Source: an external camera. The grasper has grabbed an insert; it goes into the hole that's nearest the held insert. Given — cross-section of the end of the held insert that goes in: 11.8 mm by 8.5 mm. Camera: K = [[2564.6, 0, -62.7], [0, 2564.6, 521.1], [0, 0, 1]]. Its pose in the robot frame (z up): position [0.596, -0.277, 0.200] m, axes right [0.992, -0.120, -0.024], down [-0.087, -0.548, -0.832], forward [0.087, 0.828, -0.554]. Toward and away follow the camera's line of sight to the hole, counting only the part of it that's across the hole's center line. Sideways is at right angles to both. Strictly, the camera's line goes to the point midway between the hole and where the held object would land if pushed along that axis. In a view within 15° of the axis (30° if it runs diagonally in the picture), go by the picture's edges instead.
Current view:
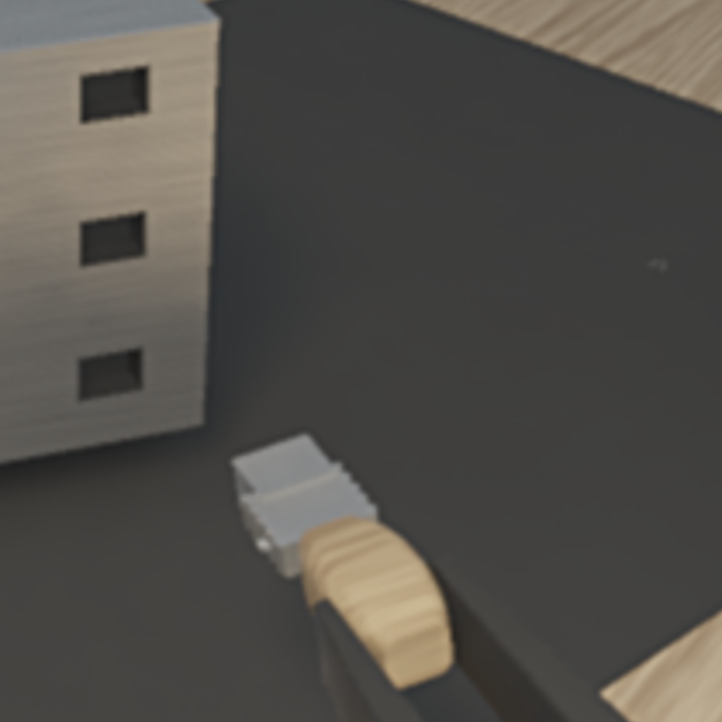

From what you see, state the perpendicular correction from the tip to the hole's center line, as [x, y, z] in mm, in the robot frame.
[-0.2, 0.0, 5.1]
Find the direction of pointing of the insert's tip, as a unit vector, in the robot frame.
[-0.17, 0.98, 0.00]
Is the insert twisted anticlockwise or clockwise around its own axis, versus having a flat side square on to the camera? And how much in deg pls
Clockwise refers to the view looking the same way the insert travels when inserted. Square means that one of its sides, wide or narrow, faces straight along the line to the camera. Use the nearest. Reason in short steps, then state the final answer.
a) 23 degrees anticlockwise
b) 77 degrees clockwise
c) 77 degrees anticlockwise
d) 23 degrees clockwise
Across its tip, its midline runs from [237, 481] to [306, 457]
Square to the camera, that would run from [241, 492] to [302, 446]
So it's rolled about 23° clockwise
Answer: d
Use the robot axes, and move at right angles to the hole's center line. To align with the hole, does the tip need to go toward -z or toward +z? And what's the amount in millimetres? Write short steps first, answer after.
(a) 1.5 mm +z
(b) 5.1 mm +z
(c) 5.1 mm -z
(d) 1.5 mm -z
Move to the right ≈ 2.7 mm, along [0.82, 0.15, 0.56]
Move further from the camera ≈ -4.3 mm, along [0.55, 0.10, -0.83]
z: 2.7 × 0.56 + -4.3 × -0.83 = 5.1 mm
Answer: b
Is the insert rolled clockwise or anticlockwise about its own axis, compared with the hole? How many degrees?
10 degrees anticlockwise
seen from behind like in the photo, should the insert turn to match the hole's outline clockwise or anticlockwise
clockwise
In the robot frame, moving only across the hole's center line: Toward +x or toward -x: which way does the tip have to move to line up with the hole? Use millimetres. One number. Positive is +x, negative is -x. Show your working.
Move to the right ≈ 2.7 mm, along [0.82, 0.15, 0.56]
Move further from the camera ≈ -4.3 mm, along [0.55, 0.10, -0.83]
x: 2.7 × 0.82 + -4.3 × 0.55 = -0.2 mm
Answer: -0.2
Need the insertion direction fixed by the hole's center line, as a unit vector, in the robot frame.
[-0.17, 0.98, 0.00]
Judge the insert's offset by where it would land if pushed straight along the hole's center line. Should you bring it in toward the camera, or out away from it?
In toward the camera
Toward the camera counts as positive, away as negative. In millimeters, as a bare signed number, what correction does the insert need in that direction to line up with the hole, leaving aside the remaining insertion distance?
4.3
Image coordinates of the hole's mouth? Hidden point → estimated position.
[112, 239]
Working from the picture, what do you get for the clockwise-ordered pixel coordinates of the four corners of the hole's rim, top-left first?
[78, 221], [147, 210], [146, 257], [78, 268]
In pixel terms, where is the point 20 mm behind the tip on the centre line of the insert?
[327, 540]
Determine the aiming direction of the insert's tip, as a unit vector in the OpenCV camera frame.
[-0.29, -0.52, 0.80]
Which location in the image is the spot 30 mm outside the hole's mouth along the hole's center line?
[178, 321]
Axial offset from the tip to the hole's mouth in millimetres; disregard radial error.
68.0 mm
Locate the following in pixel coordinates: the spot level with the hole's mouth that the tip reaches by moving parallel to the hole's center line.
[113, 266]
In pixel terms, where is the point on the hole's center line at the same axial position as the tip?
[272, 440]
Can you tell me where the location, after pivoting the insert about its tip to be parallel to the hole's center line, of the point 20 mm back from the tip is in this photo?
[327, 540]
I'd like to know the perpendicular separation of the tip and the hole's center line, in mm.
5.1
